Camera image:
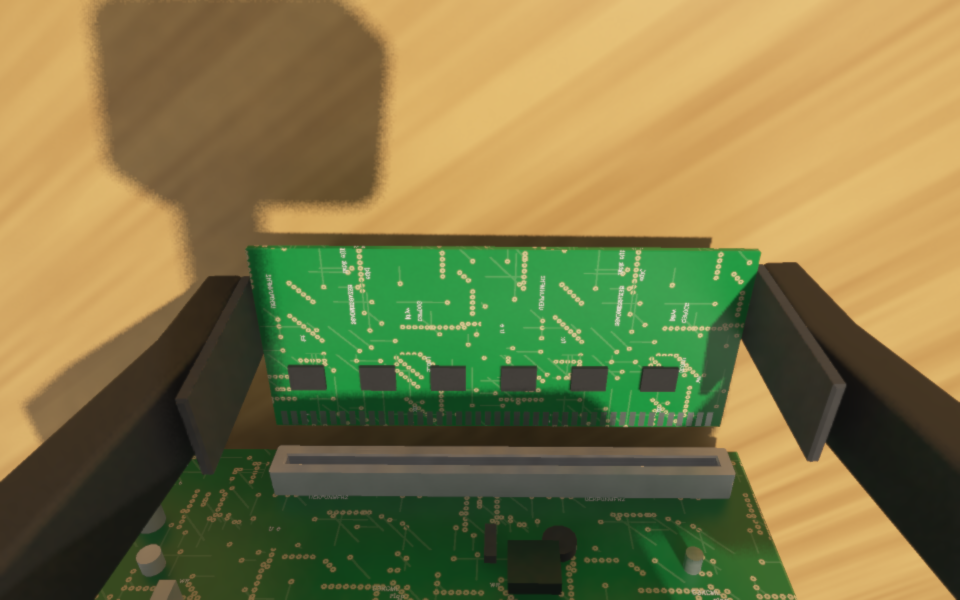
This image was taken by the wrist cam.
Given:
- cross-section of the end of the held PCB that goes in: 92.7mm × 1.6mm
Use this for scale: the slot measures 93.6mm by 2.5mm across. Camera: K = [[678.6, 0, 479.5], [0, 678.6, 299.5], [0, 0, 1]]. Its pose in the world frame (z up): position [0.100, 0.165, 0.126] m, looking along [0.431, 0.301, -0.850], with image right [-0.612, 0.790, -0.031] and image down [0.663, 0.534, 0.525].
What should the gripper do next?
Roll the held PCB 2° clockwise, as seen from its tail end. Then guide it straight in.
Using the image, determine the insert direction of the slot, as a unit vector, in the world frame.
[0.78, 0.63, 0.00]
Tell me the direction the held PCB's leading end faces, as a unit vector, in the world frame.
[0.79, 0.61, 0.03]
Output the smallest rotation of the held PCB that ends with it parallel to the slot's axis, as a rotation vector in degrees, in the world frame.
[-1, 2, 2]
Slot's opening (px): (499, 459)
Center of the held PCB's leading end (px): (498, 424)
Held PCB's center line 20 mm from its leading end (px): (501, 344)
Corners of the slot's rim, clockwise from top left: (294, 454), (709, 456), (712, 465), (291, 462)
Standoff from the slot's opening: 10 mm
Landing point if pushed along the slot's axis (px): (499, 458)
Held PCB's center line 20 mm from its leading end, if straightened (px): (498, 346)
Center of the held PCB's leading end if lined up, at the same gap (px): (498, 425)
